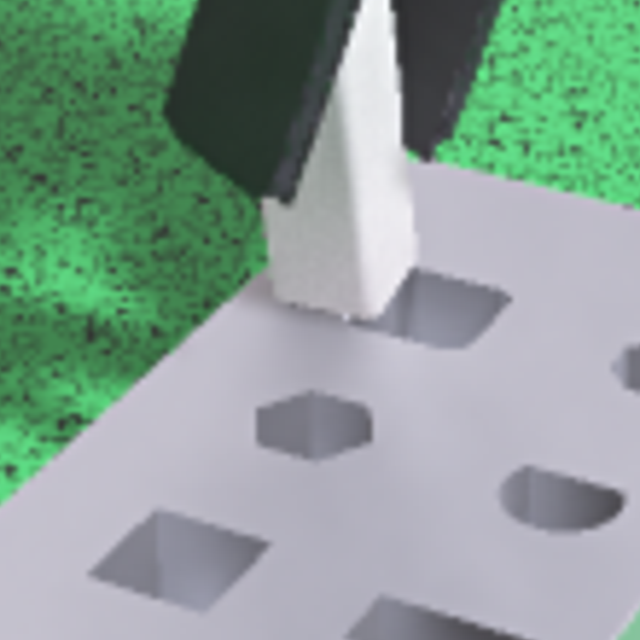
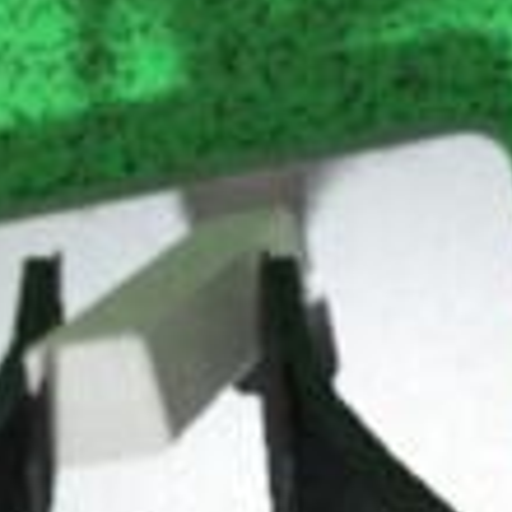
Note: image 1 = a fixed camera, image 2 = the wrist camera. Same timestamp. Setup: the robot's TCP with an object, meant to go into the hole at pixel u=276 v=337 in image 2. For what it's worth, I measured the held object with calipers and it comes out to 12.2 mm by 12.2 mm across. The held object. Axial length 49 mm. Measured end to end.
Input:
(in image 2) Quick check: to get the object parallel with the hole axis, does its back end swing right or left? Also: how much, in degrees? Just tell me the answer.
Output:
right, 9°

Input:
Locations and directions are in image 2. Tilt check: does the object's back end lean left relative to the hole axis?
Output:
yes

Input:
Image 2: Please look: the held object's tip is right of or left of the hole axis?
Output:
left

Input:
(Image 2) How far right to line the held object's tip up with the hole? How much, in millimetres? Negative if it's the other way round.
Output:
6

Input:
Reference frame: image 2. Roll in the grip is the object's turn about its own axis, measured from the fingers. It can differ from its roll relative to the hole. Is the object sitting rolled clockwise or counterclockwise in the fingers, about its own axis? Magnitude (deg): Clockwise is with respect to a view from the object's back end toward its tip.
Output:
counterclockwise, 16°

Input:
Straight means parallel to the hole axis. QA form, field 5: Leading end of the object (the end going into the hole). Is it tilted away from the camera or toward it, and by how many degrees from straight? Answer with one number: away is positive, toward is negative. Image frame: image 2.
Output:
-6°

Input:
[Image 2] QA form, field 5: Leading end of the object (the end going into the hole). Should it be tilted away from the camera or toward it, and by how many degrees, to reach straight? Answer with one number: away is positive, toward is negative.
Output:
6°

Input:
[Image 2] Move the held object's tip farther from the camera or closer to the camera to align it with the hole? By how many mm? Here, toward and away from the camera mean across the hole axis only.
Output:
farther, 8 mm

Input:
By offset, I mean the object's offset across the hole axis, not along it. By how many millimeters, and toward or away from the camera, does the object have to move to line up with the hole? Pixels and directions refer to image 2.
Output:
8 mm away from the camera.
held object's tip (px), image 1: [346, 278]
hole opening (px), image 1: [430, 308]
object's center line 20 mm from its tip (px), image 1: [327, 125]
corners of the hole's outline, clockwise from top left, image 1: [340, 322], [400, 264], [519, 294], [461, 354]
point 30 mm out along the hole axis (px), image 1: [433, 46]
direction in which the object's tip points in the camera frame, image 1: [0.12, 0.79, 0.60]
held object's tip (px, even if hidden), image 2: [255, 262]
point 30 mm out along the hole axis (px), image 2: [248, 419]
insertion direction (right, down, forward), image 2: [0.16, -0.29, 0.94]
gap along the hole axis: 1 mm
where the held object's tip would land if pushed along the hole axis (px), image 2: [256, 259]
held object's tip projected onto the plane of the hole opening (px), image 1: [346, 288]

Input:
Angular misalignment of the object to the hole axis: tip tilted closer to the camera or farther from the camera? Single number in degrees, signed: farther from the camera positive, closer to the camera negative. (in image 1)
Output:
10

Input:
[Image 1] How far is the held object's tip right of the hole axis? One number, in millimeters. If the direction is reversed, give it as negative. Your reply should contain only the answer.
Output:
-9

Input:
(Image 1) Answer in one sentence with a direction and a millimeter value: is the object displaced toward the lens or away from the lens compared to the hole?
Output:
It is displaced 4 mm away from the lens.
